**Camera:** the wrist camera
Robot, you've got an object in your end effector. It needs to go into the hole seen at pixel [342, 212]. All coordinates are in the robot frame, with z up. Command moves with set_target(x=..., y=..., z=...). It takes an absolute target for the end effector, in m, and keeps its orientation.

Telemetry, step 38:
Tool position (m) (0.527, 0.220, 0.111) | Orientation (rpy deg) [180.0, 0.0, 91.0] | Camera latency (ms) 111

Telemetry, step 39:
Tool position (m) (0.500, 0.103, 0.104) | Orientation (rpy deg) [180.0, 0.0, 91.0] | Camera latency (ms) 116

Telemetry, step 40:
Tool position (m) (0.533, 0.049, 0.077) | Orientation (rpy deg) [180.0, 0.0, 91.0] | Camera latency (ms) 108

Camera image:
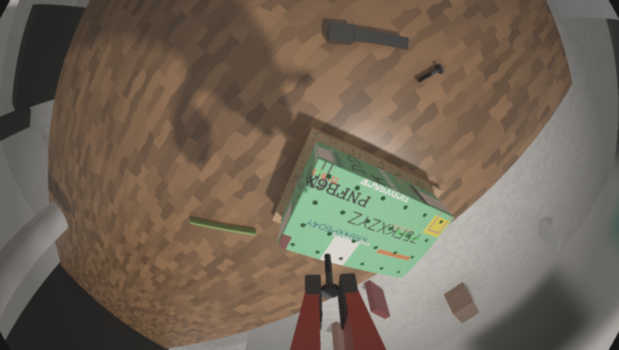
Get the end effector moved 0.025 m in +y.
set_target(x=0.533, y=0.074, z=0.077)
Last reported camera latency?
108 ms
